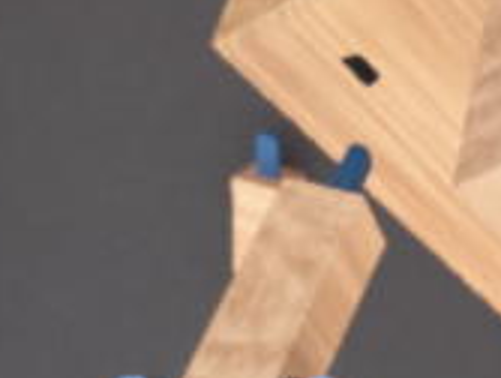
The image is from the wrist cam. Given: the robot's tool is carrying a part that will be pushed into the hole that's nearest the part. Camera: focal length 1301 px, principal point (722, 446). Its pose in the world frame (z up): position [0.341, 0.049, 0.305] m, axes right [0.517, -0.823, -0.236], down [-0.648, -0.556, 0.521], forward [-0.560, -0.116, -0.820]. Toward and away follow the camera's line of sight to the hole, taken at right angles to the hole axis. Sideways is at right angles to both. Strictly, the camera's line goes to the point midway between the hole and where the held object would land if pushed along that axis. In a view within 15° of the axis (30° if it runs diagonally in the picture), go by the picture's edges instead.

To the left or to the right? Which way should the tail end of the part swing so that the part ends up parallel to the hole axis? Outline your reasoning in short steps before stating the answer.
Leading end at (364, 151)
20 mm back along its center line: (294, 297)
If it were straight, that would be at (331, 281)
The difference has a component of 31.1 px to the left
At about 9.76 px/mm, that's 31.1 / 9.76 = 3.2 mm
Its tail end leans asin(3.2 / 20) = 9° that way, so its leading end points to the right
Final answer: Right
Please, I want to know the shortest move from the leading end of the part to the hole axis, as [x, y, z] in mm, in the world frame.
[3.3, 2.5, 1.9]
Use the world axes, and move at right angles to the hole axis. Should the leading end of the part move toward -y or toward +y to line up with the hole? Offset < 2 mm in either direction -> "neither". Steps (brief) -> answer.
Move to the right ≈ -2.5 mm, along [0.14, -0.93, -0.35]
Move away from the viewer ≈ -3.8 mm, along [-0.96, -0.05, -0.26]
y: -2.5 × -0.93 + -3.8 × -0.05 = 2.5 mm
Final answer: +y
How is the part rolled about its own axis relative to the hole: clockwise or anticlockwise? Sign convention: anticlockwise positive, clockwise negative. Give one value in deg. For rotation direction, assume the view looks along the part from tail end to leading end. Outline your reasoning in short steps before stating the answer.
Across its leading end, its midline runs from (358, 150) to (370, 153)
Matched to the hole, that would run from (360, 152) to (368, 151)
So it's rolled about 30° clockwise
Final answer: -30
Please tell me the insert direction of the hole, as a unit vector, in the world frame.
[0.22, 0.37, -0.90]
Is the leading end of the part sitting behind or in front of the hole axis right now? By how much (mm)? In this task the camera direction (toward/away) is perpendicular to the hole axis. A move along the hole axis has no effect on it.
Behind, 3.8 mm
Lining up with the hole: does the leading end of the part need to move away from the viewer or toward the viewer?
Toward
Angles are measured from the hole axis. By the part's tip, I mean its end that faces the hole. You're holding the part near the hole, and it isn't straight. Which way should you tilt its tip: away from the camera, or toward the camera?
away
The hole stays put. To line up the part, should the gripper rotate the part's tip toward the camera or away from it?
Rotate the tip 16° away from the camera.
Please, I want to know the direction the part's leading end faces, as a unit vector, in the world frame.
[0.50, 0.22, -0.84]
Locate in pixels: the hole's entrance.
(362, 69)
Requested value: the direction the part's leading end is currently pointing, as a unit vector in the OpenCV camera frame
[0.28, -0.88, 0.38]
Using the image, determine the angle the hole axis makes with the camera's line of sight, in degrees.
42°
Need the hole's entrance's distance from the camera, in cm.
16.3 cm
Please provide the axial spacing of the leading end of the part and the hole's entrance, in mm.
8.9 mm
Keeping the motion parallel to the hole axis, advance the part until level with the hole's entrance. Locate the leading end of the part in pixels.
(377, 100)
